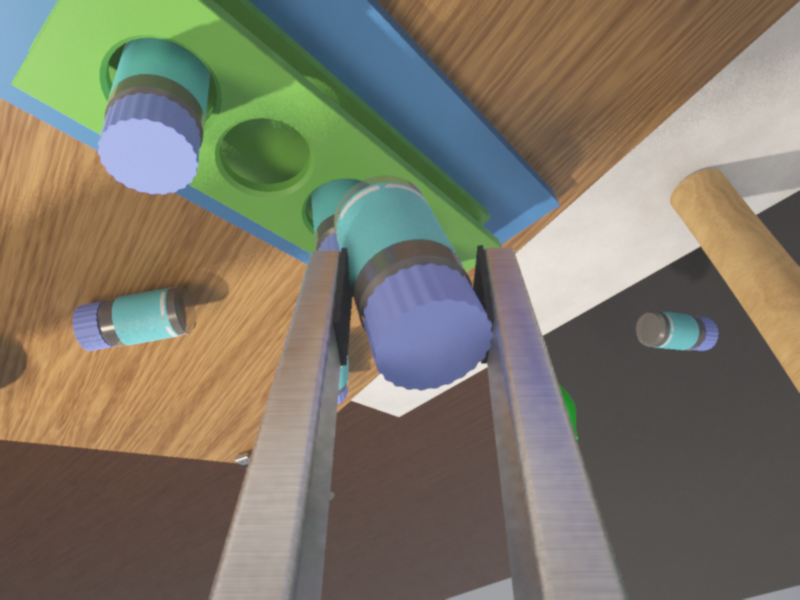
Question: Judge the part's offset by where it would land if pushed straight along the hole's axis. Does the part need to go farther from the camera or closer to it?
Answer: Farther from the camera, by 18.8 mm.
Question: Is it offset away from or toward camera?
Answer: Toward
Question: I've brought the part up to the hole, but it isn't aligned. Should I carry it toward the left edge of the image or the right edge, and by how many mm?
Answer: The left edge, 33.3 mm
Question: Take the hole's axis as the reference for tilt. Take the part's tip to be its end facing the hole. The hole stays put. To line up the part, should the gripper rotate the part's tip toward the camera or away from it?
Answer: Rotate the tip 12.8° toward the camera.
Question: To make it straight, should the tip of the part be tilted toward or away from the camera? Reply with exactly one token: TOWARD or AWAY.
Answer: TOWARD
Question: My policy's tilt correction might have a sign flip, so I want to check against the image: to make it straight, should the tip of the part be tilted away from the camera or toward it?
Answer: The tip should be tilted toward the camera.
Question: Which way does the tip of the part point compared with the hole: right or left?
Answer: Left
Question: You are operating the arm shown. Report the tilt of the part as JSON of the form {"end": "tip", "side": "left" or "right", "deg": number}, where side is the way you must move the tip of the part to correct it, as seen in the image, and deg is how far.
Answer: {"end": "tip", "side": "right", "deg": 3.8}
